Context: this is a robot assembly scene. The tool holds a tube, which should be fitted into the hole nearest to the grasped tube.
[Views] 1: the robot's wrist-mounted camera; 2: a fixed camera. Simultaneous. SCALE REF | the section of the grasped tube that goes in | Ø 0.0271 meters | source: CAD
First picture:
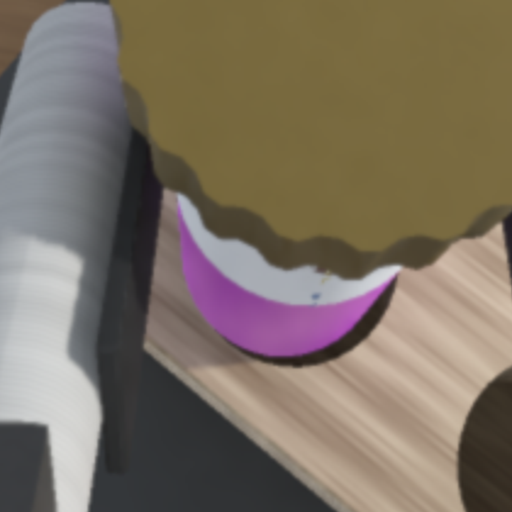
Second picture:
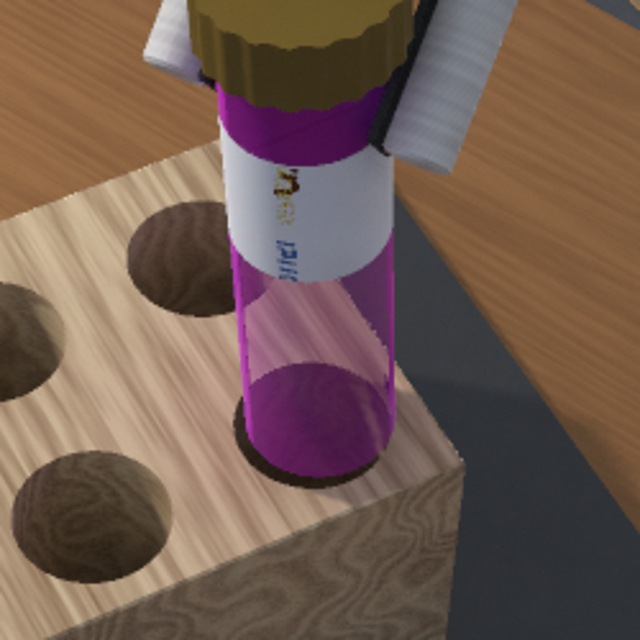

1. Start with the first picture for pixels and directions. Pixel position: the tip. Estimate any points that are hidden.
(281, 250)

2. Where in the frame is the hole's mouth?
(294, 255)

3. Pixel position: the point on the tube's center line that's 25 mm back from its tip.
(292, 216)

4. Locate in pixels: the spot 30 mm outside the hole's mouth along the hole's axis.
(294, 215)

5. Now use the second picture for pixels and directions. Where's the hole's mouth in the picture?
(312, 424)

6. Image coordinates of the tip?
(320, 420)

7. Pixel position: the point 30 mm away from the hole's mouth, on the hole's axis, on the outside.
(315, 319)

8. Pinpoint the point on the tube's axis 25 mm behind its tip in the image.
(316, 331)

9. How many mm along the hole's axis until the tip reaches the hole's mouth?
2.5 mm

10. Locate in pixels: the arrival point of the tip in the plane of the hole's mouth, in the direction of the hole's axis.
(320, 429)

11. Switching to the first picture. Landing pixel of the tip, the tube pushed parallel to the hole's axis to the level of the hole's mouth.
(281, 253)

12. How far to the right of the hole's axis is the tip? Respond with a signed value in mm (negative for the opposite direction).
-1.7

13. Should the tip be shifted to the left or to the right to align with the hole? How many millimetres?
1.7 mm right

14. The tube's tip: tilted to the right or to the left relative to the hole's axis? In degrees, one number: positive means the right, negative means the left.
-3

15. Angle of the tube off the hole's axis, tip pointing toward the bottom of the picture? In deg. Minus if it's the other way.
0
